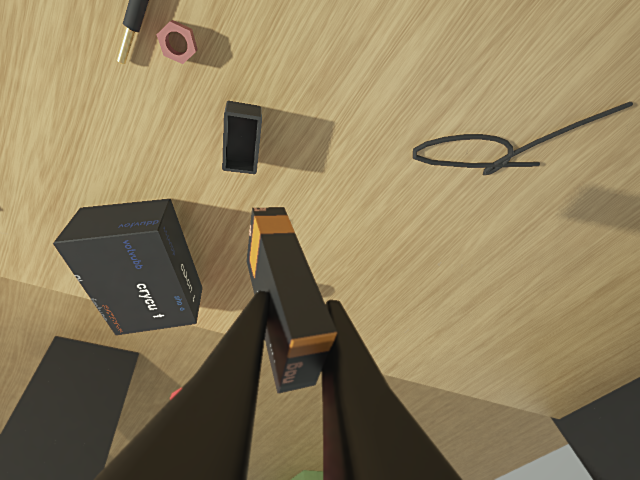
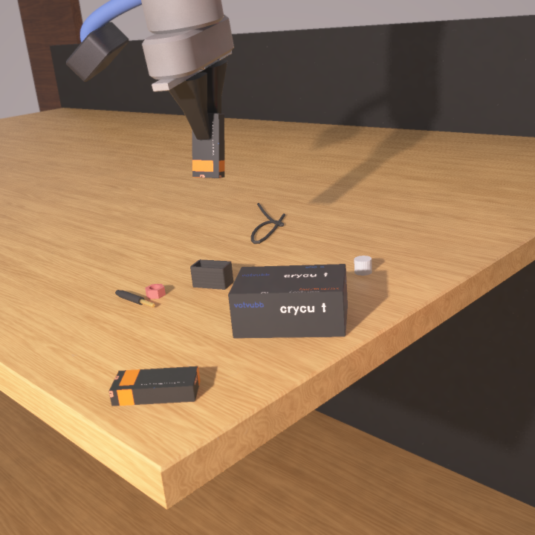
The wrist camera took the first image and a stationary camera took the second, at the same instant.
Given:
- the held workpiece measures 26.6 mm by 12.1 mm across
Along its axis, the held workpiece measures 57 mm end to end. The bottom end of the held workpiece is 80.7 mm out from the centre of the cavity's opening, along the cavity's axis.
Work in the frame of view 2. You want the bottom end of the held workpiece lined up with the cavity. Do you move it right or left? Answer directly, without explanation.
Left
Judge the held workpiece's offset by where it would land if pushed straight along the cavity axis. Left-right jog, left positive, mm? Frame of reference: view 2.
7.6 mm
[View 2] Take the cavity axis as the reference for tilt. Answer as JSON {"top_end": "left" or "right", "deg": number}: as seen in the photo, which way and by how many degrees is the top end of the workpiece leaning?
{"top_end": "right", "deg": 6}
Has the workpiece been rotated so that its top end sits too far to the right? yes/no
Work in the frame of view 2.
yes
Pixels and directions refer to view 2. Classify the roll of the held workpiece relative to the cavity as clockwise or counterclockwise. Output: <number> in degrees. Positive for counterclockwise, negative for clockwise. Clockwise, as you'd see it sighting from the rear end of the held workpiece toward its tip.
0
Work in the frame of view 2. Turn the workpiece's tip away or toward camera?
away
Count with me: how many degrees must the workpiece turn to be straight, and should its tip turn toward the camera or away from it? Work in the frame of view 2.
8 degrees, away from the camera.
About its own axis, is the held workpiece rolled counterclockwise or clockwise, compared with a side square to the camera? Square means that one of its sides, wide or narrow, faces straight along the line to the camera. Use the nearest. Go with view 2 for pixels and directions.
Clockwise
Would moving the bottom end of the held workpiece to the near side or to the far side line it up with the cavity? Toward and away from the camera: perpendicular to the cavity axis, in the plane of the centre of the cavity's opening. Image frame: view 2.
Near side
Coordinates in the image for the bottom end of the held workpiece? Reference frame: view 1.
(264, 234)
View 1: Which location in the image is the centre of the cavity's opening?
(241, 145)
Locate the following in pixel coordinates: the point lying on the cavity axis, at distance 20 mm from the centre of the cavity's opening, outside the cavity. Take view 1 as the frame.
(240, 159)
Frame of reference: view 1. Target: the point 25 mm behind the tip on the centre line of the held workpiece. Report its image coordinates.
(278, 280)
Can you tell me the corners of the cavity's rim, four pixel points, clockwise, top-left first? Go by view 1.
(227, 115), (258, 120), (253, 171), (225, 168)
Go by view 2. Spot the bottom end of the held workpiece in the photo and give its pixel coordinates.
(208, 177)
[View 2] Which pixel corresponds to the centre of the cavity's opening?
(210, 264)
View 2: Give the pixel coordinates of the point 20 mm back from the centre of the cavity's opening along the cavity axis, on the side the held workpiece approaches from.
(208, 244)
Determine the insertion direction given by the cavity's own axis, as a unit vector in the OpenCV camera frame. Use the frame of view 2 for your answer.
[0.08, 0.93, 0.35]
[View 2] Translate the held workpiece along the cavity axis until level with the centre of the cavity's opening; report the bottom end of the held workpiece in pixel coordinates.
(218, 260)
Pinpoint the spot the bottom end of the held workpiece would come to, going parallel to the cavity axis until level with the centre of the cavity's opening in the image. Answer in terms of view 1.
(260, 152)
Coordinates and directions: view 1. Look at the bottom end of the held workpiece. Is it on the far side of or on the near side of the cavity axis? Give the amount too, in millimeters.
3.5 mm to the far side
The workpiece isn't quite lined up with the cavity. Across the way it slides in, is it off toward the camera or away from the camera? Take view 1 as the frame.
away
